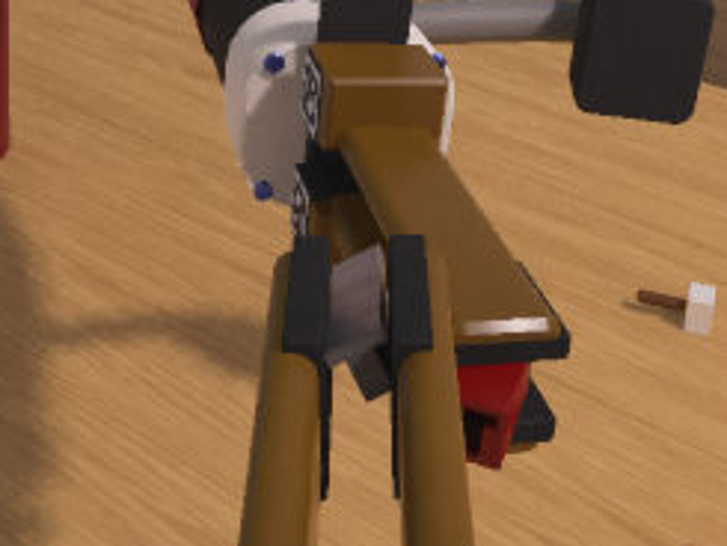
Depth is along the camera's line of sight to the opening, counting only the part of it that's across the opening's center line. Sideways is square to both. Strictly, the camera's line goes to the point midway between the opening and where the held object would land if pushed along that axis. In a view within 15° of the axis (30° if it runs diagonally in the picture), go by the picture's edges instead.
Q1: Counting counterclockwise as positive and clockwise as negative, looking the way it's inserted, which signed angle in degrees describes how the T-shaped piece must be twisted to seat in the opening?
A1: -35°

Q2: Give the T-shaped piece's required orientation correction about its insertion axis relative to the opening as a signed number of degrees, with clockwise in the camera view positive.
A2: 35°

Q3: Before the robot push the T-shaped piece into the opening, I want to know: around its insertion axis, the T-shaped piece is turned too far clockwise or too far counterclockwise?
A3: Too far counterclockwise

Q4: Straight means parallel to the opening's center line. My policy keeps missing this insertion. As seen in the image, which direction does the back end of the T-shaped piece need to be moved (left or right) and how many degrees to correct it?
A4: Left, 11 degrees

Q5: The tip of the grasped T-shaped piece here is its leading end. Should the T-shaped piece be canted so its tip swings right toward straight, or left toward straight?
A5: Right

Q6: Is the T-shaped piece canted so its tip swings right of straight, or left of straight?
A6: Left

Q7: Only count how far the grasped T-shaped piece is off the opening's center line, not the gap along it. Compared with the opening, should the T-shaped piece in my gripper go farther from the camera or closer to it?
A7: It should go farther from the camera.

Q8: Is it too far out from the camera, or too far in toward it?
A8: Too far in toward the camera, 18.9 mm.

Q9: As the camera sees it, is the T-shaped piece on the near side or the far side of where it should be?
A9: the near side

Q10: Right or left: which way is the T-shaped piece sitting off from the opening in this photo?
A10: left

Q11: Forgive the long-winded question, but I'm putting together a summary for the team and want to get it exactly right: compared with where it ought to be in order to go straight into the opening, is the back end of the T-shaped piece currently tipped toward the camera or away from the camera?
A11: Toward

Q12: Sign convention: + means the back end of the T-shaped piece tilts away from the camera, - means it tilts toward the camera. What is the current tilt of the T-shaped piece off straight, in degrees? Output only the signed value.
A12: -19

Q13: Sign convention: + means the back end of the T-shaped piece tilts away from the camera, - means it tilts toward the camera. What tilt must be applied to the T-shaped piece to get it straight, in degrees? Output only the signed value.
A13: +19
